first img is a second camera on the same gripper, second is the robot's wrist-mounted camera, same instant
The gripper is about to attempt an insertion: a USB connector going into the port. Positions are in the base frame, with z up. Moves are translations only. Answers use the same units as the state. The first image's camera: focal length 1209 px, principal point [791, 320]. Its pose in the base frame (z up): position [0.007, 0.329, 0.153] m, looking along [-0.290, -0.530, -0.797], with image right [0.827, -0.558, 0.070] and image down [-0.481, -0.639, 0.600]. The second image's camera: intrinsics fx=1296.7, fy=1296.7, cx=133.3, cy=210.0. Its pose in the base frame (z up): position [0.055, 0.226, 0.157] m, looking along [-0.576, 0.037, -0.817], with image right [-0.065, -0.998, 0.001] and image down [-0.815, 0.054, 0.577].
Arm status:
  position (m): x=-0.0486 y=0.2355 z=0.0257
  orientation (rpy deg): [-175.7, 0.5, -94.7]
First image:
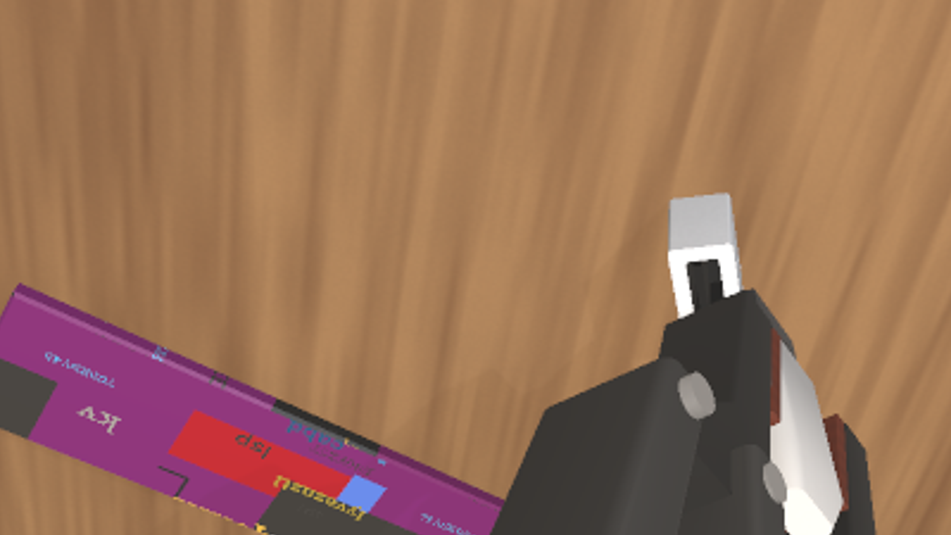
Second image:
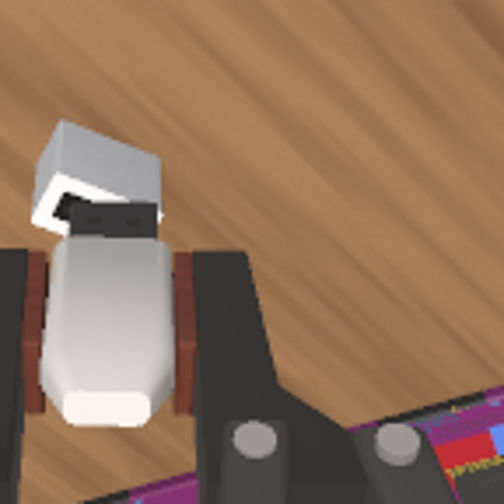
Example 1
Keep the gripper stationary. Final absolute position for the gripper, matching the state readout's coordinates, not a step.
x=-0.0486 y=0.2355 z=0.0257
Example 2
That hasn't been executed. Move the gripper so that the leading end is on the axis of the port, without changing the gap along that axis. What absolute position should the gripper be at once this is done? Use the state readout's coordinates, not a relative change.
x=-0.0559 y=0.2388 z=0.0257
